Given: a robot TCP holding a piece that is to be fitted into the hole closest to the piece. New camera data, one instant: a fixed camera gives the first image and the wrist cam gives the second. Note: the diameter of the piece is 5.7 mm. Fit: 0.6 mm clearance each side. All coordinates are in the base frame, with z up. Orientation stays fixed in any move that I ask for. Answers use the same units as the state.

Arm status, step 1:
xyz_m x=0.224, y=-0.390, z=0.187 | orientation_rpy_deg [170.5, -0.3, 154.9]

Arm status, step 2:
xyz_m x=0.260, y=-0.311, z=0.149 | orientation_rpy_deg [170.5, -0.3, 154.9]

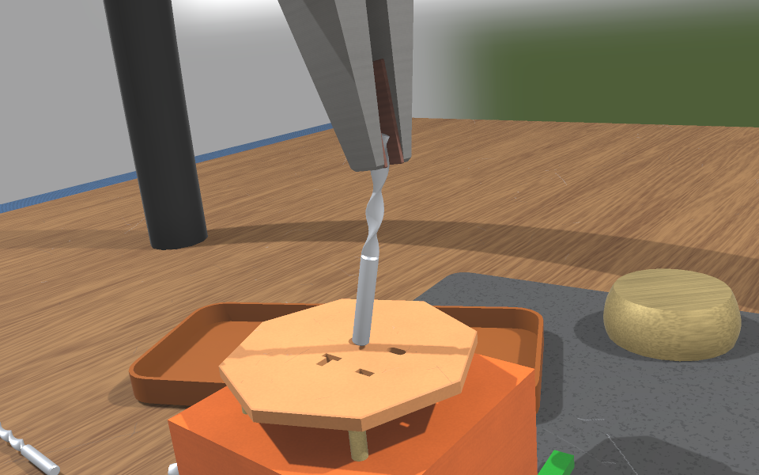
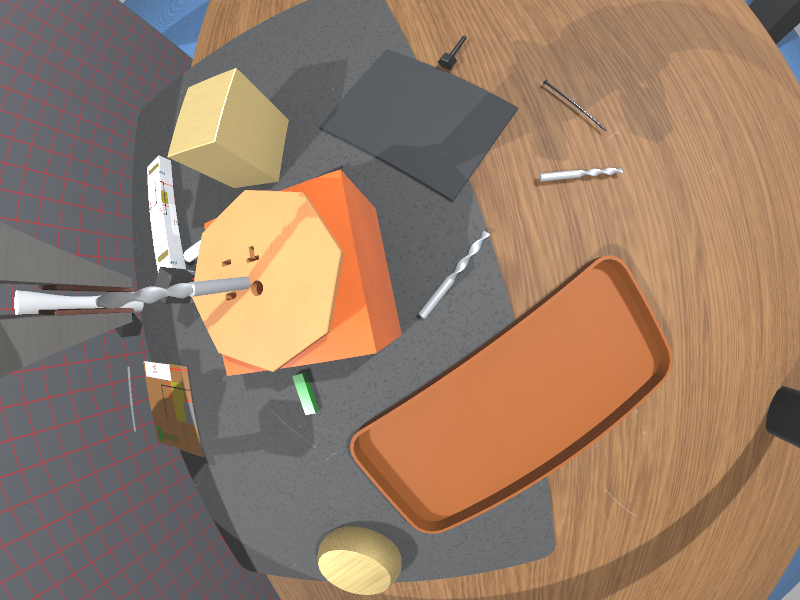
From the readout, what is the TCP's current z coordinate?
0.149
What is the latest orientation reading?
[170.5, -0.3, 154.9]
